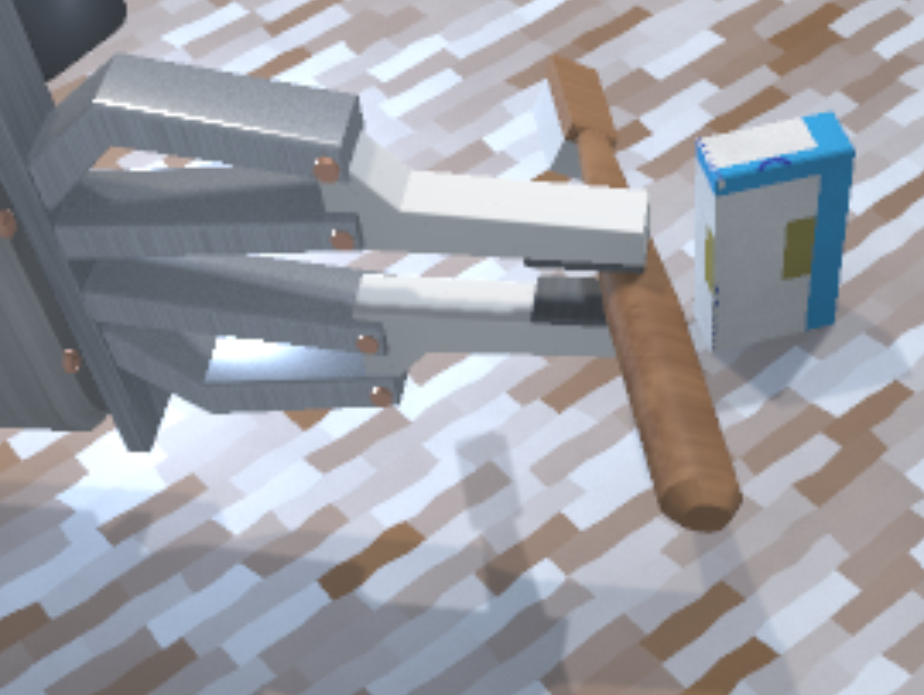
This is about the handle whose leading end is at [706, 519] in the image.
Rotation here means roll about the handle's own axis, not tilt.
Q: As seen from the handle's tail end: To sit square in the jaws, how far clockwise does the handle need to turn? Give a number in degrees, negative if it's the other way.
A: 30
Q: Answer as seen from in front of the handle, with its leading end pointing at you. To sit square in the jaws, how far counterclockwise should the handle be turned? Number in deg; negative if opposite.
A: 30
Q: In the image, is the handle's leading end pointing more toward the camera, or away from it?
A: Toward
